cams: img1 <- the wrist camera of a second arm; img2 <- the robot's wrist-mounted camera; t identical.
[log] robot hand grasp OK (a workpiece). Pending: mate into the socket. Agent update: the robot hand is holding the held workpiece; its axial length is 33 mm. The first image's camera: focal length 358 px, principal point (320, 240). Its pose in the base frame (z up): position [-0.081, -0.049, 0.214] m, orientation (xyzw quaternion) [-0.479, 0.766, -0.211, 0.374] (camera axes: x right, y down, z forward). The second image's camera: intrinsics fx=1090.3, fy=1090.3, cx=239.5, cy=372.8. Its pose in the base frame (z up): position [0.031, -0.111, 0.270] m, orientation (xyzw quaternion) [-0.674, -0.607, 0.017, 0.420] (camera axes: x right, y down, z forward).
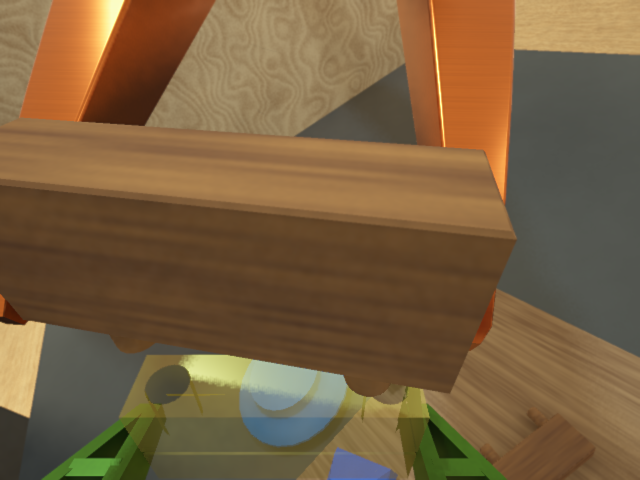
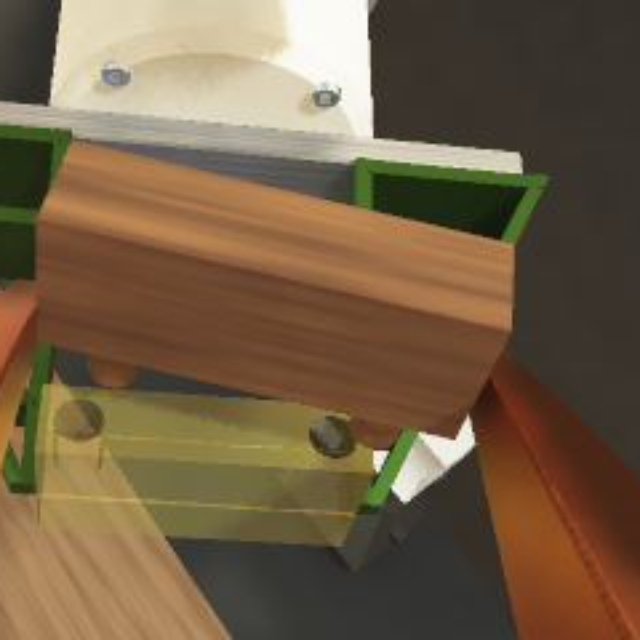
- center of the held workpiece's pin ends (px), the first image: (248, 355)
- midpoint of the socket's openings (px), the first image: (277, 383)
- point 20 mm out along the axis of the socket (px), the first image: (266, 298)
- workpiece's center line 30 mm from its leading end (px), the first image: (206, 183)
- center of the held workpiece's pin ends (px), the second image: (242, 400)
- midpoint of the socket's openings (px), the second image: (208, 428)
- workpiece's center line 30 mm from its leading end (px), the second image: (280, 245)
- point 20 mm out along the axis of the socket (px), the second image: (224, 344)
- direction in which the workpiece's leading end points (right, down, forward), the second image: [-0.14, 0.61, 0.78]
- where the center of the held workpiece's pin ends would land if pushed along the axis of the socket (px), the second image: (235, 430)
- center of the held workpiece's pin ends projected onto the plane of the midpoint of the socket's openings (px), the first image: (253, 383)
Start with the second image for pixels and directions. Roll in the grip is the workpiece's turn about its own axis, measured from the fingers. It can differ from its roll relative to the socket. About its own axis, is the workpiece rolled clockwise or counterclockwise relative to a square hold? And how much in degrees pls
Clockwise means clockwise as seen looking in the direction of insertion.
clockwise, 7°
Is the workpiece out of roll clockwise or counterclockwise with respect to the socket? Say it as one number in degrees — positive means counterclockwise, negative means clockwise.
-11
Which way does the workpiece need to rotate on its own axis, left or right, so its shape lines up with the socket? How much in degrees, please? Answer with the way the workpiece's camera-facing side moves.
right, 11°
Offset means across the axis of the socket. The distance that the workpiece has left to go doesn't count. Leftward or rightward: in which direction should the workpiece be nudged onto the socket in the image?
Leftward
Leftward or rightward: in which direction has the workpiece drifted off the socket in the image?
Rightward
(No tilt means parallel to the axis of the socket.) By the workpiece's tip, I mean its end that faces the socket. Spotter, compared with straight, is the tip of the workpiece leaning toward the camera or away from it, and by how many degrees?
Toward the camera, 3°
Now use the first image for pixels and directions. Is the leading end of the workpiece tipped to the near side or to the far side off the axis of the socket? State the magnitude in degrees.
far side, 2°
